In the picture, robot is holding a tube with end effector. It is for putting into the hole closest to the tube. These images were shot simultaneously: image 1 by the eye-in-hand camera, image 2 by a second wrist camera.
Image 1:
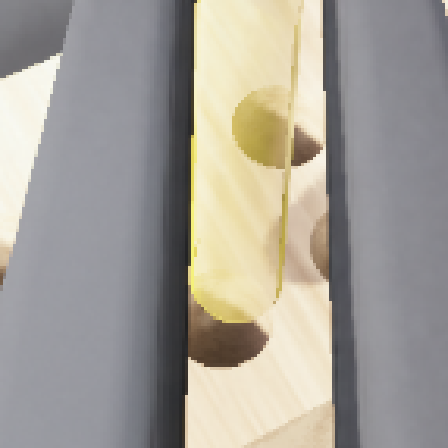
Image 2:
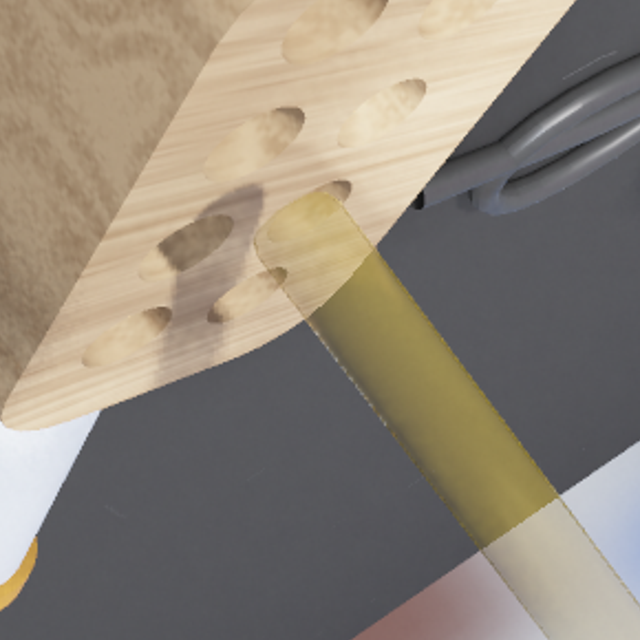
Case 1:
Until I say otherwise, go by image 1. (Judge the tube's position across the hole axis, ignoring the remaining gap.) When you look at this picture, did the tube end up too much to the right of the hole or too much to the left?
right
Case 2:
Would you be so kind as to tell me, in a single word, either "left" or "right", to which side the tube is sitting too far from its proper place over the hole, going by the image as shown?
right
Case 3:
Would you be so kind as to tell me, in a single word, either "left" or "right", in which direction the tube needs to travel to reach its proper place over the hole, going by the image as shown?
left
